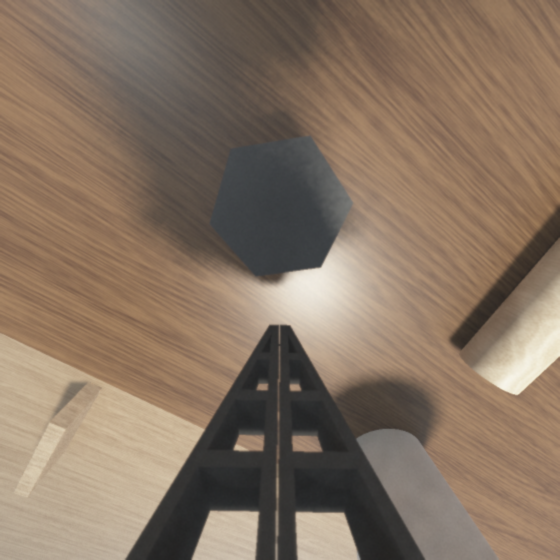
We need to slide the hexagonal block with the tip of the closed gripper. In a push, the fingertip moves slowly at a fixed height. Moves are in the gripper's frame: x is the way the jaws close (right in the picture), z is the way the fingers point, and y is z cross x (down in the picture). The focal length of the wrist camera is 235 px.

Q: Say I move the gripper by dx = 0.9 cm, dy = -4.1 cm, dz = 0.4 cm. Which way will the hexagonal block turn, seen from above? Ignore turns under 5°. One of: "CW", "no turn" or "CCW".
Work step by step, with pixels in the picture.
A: The push goes from (279, 331) to (304, 237).
In the picture, it goes mostly up.
The center of mass is at (280, 208).
The push's line passes right of the center of mass.
Pushing up, right of the center of mass, turns it counterclockwise.
Answer: CCW
